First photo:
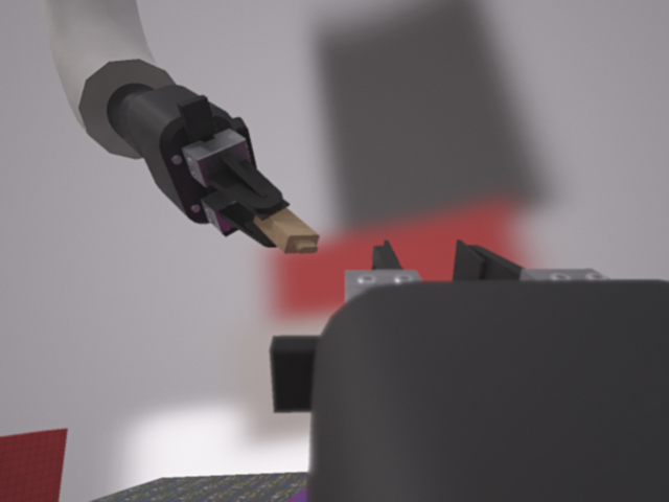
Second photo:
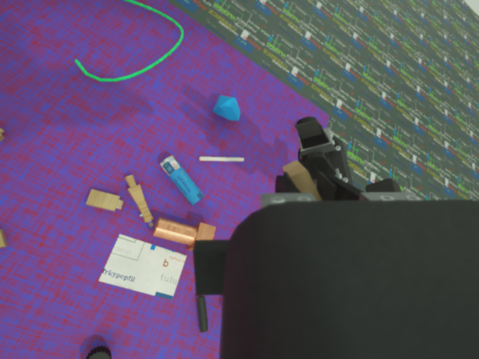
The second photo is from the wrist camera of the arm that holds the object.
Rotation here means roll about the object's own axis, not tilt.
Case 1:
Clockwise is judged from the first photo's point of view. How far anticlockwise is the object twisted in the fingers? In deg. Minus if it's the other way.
-28
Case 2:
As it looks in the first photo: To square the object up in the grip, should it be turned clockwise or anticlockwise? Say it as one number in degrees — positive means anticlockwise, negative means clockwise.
28
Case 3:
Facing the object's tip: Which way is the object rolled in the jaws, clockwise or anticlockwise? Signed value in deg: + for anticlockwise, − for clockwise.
-28
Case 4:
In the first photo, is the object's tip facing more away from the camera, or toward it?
Toward
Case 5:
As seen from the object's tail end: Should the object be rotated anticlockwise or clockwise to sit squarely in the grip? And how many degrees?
28 degrees clockwise
